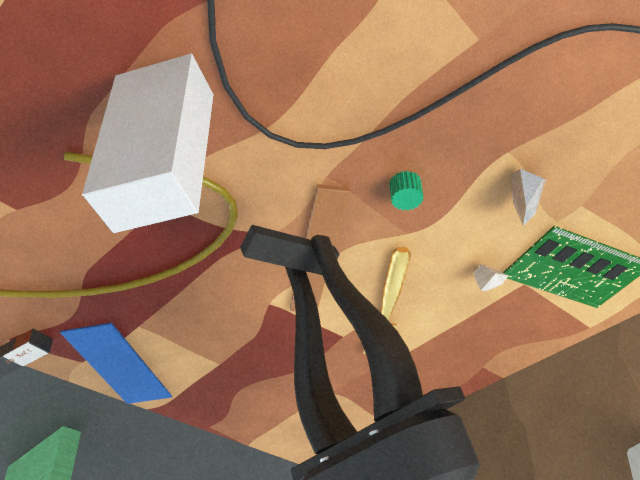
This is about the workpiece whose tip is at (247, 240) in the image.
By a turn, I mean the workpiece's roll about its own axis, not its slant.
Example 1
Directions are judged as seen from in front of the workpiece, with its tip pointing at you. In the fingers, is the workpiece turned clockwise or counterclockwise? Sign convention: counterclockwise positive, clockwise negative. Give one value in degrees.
23.2
